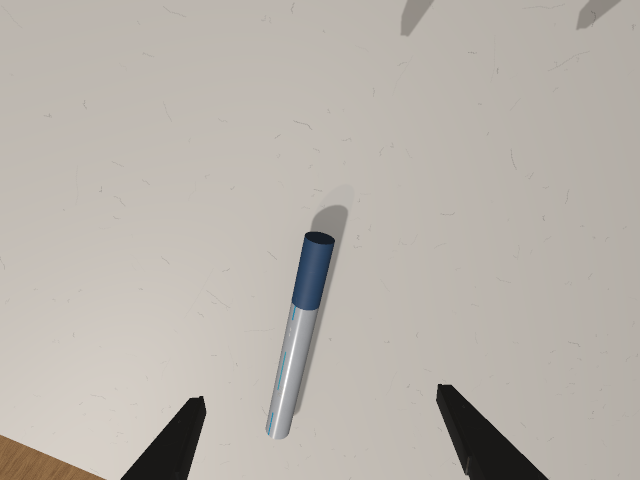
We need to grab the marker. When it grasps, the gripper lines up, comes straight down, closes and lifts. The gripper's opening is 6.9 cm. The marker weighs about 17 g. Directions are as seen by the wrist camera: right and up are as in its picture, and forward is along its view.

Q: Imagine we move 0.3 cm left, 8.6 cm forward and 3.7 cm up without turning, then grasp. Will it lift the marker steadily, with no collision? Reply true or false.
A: false

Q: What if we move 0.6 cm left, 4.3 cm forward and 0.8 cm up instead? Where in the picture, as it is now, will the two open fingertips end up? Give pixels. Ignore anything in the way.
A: [221, 339] and [391, 331]

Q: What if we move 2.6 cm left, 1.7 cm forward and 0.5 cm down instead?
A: [142, 397] and [345, 386]

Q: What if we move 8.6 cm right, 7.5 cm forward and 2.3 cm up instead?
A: [427, 291] and [567, 284]
